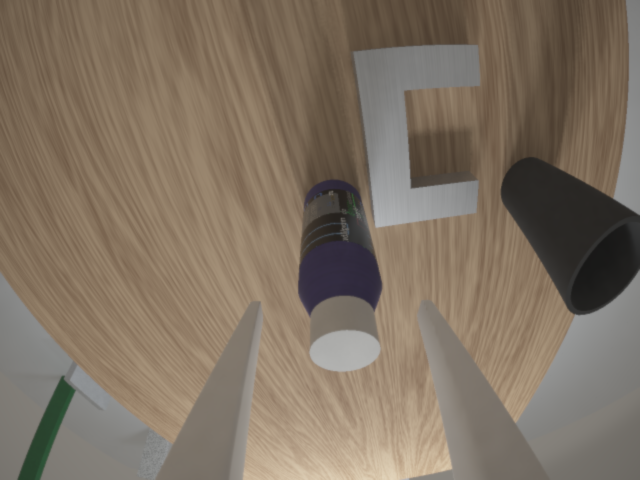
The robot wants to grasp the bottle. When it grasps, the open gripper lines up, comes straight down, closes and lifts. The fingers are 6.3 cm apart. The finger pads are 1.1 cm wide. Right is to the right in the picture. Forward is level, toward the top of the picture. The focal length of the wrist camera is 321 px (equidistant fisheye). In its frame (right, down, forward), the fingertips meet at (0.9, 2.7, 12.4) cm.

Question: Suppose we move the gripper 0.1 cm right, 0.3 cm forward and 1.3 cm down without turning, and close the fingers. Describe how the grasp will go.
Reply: It slips out as the fingers close.
